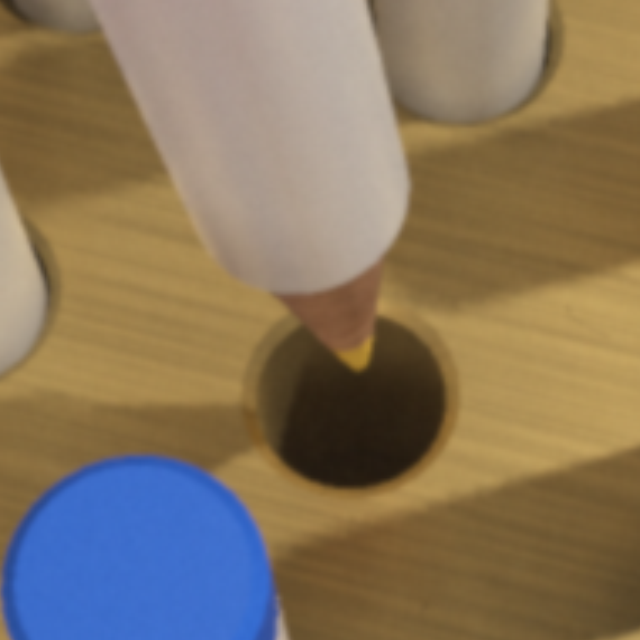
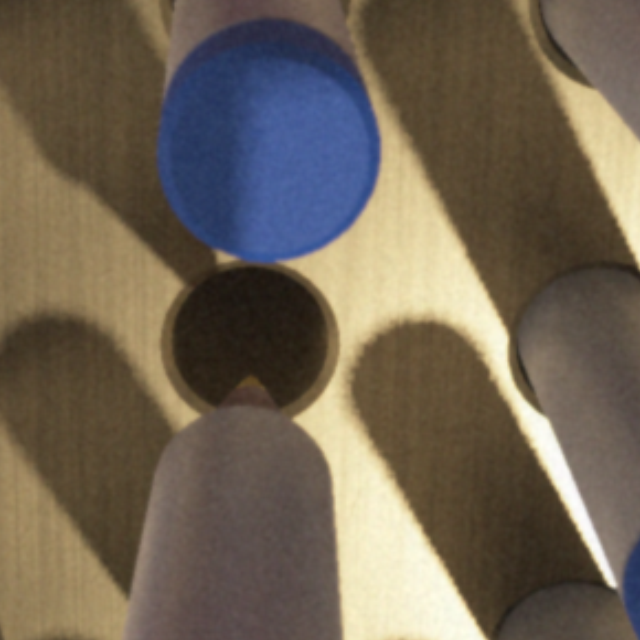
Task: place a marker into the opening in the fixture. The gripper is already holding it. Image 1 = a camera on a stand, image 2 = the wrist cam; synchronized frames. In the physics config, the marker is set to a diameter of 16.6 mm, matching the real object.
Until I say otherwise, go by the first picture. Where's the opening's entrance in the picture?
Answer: [350, 394]
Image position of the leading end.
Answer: [358, 361]
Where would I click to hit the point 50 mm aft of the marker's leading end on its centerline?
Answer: [273, 118]
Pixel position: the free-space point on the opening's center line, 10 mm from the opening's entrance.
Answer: [346, 356]
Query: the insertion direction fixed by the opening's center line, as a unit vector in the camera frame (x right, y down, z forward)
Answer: [0.04, 0.35, 0.94]
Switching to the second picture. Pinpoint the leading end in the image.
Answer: [251, 383]
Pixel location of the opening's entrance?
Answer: [250, 345]
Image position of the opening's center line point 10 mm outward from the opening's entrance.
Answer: [251, 375]
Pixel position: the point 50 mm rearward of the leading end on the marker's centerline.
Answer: [240, 541]
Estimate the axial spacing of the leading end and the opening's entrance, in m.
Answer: 0.0097 m
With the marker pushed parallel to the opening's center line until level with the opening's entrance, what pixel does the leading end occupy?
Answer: [249, 354]
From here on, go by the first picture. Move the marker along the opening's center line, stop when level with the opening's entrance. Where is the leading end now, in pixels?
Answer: [361, 397]
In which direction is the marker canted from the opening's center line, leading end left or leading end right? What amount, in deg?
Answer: right, 5°
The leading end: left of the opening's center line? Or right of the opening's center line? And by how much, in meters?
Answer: right, 0.0010 m
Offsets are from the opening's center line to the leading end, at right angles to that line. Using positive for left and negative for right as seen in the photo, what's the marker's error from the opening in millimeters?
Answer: -1.0 mm
